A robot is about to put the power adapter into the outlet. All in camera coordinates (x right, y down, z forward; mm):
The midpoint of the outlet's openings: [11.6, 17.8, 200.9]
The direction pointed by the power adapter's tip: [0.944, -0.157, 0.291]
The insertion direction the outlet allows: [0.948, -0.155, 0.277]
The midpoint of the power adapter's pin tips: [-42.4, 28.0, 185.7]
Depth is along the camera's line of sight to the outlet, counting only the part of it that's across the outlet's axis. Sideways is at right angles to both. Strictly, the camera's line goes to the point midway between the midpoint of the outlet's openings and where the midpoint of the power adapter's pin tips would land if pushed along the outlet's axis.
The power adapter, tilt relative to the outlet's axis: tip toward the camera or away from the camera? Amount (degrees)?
away, 1 degree
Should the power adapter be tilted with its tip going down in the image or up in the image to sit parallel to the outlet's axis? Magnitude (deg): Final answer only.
0 degrees
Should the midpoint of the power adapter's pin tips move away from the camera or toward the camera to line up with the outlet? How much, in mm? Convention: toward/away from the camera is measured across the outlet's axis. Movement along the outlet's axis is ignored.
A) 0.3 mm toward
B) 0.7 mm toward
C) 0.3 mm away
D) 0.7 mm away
B
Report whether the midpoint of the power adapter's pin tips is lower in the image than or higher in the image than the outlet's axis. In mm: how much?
lower, 1.3 mm
